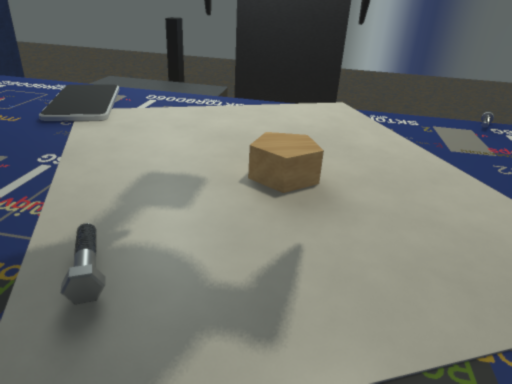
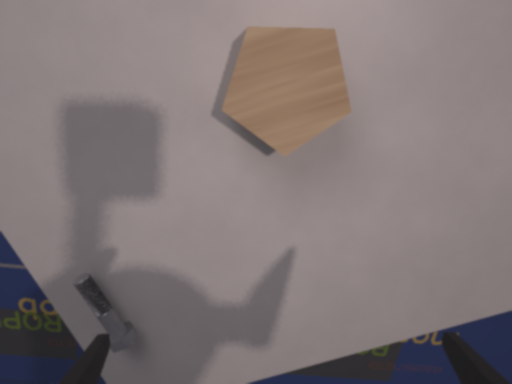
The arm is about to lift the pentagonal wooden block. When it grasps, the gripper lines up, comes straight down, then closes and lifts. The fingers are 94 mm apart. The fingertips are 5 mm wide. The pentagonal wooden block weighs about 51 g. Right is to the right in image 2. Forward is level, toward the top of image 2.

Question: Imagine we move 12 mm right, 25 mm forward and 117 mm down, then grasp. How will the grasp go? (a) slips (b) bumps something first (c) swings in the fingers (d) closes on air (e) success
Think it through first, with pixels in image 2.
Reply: Open fingertips: (196, 140) and (370, 142)
Their height above the table: 18 mm
Way in: clear.
The fingers overlap it by 14 mm from their tips.
They meet a corner or a slope.
That's too steep for friction to hold.
Answer: a

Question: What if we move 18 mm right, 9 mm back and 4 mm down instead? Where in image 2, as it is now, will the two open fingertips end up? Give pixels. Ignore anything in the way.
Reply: (181, 350) and (489, 348)

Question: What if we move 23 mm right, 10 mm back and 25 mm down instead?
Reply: (204, 306) and (468, 305)

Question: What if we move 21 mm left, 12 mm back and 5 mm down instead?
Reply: (51, 359) and (360, 357)

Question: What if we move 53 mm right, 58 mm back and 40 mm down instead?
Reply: (281, 371) and (492, 370)
